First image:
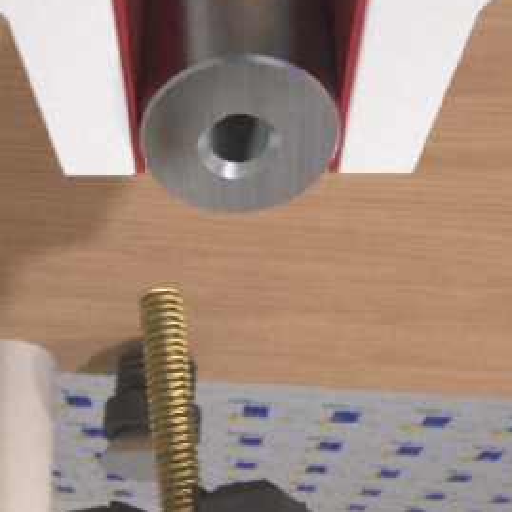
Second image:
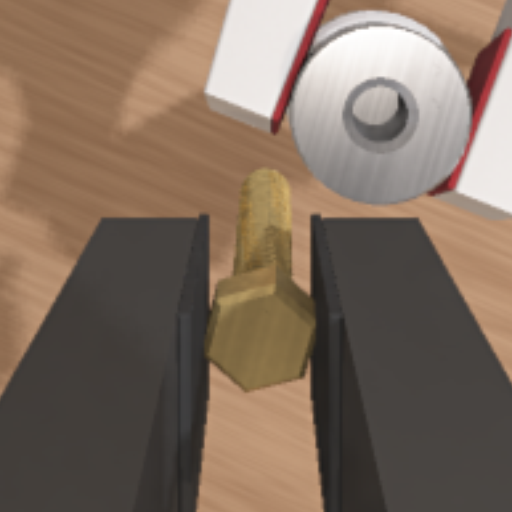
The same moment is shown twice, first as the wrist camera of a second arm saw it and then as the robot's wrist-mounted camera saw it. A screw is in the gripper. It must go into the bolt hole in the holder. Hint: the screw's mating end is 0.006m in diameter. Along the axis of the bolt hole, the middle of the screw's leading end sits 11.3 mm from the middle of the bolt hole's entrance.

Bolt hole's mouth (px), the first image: (238, 148)
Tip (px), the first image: (159, 295)
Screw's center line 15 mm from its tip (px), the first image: (171, 407)
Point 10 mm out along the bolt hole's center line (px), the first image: (239, 221)
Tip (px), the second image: (265, 191)
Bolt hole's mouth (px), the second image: (380, 115)
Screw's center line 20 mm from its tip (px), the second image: (263, 258)
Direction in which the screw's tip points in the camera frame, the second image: [0.02, -0.24, 0.97]
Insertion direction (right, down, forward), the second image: [0.06, -0.05, 1.00]
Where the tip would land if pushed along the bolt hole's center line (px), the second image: (270, 177)
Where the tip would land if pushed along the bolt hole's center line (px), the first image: (162, 221)
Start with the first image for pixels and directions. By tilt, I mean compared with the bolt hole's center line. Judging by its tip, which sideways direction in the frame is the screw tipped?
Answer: Left
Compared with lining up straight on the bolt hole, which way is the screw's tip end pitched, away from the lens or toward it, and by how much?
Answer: Toward the lens, 9°
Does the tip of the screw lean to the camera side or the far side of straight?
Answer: It leans to the camera side, by 9°.
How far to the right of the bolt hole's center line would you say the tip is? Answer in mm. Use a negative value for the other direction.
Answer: -9.4
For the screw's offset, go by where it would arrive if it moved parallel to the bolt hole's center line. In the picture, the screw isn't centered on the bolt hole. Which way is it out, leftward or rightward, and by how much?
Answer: Leftward, 9.4 mm
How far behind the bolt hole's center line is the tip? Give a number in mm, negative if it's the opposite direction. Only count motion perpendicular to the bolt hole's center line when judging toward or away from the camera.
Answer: 13.0
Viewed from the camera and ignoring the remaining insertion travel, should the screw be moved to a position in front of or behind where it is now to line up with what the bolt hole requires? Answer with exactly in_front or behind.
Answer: in_front
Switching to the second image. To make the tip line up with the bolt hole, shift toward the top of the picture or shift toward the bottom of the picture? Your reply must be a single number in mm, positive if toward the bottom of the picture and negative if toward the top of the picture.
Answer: -8.0
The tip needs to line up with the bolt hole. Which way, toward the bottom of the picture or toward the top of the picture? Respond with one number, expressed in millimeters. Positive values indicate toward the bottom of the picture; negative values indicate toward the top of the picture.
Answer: -8.0
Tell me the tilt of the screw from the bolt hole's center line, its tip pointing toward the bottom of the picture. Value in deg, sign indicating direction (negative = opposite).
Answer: -11
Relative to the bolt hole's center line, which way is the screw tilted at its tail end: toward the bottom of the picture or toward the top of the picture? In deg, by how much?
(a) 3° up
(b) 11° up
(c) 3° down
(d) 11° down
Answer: d
